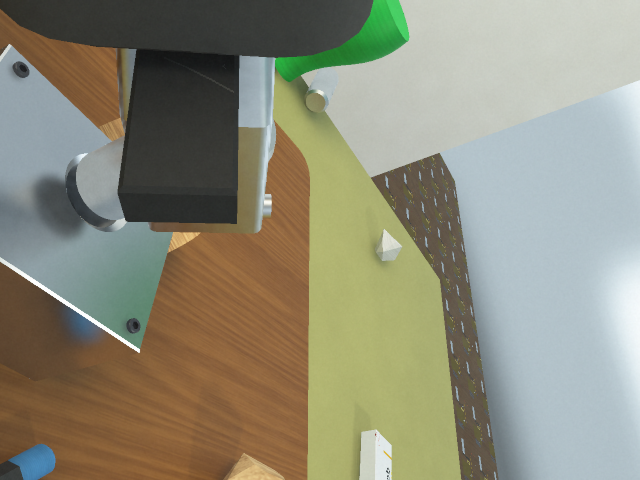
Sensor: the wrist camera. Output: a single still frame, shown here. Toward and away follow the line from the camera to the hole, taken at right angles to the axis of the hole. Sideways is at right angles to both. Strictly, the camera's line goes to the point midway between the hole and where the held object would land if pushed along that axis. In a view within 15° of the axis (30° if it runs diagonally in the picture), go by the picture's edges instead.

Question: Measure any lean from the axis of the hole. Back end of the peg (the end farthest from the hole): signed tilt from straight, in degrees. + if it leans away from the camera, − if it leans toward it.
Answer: -8°
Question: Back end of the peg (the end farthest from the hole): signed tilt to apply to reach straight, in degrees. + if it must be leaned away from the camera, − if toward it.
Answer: 8°
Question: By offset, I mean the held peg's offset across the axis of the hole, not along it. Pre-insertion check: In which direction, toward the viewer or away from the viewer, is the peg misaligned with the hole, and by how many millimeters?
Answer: Toward the viewer, 6.1 mm
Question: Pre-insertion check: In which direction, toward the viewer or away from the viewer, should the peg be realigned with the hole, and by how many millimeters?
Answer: Away from the viewer, 6.1 mm
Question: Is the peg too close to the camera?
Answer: Yes.
